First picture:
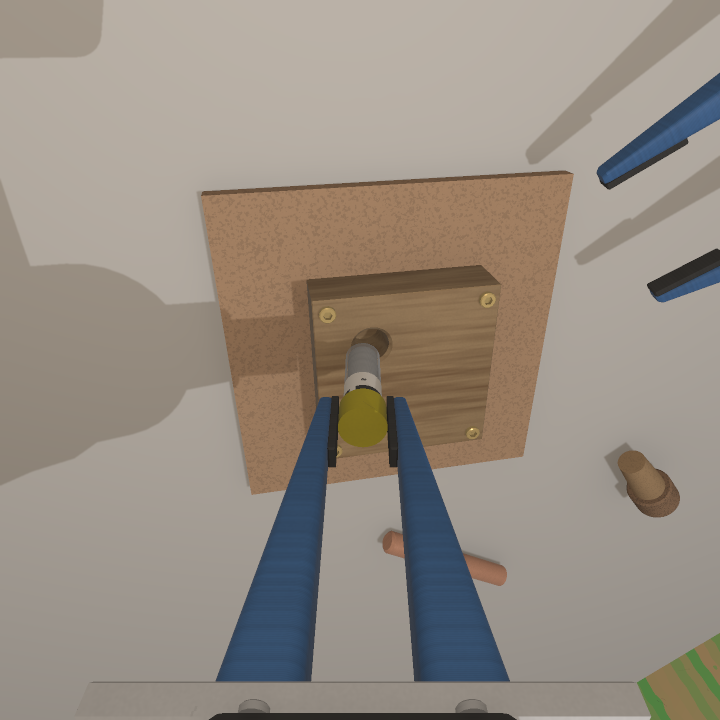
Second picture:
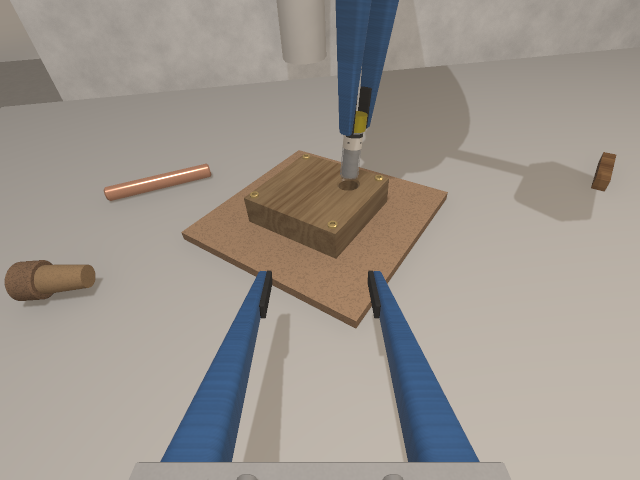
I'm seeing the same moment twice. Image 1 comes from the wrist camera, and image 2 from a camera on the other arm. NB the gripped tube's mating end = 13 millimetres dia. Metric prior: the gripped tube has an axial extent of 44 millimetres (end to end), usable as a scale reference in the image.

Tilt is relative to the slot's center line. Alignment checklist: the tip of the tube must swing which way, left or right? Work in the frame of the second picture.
right
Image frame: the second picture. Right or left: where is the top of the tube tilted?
right
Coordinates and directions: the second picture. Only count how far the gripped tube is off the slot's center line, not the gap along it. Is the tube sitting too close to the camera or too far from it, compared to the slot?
Too far
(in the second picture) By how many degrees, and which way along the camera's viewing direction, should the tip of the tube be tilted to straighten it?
9° away from the camera
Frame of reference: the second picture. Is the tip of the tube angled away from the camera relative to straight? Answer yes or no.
no
